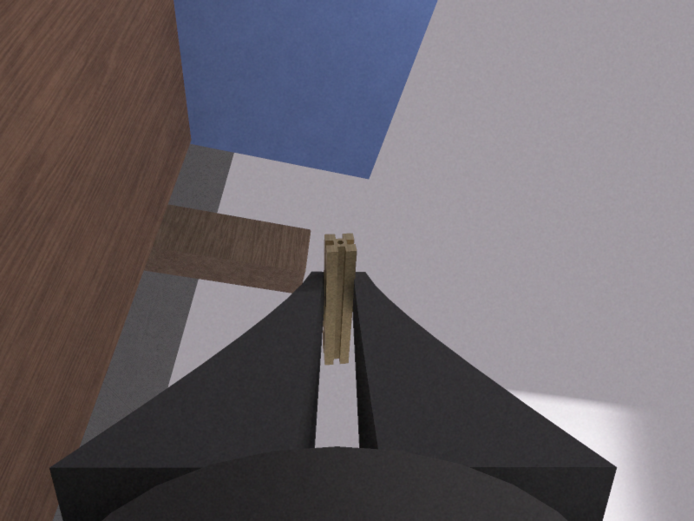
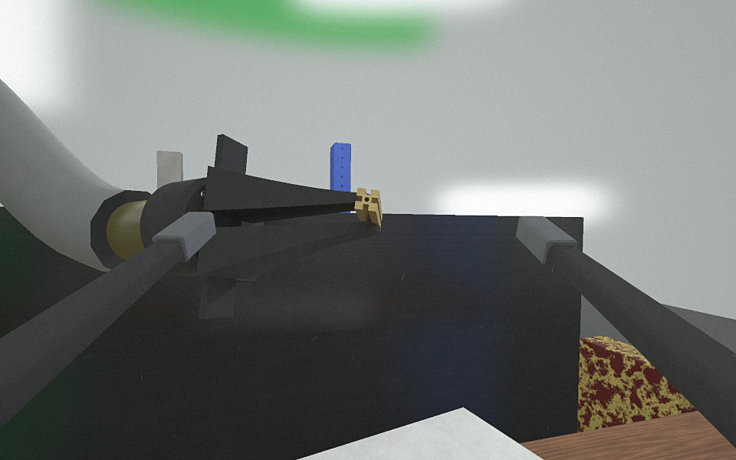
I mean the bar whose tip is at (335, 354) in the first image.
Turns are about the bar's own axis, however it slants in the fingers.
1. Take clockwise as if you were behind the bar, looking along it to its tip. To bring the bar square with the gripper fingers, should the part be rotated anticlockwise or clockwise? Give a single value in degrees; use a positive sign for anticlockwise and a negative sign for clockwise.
-7.0
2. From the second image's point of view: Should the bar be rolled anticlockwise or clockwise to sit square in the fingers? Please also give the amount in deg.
anticlockwise, 7.0°
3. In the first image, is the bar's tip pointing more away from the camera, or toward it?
away
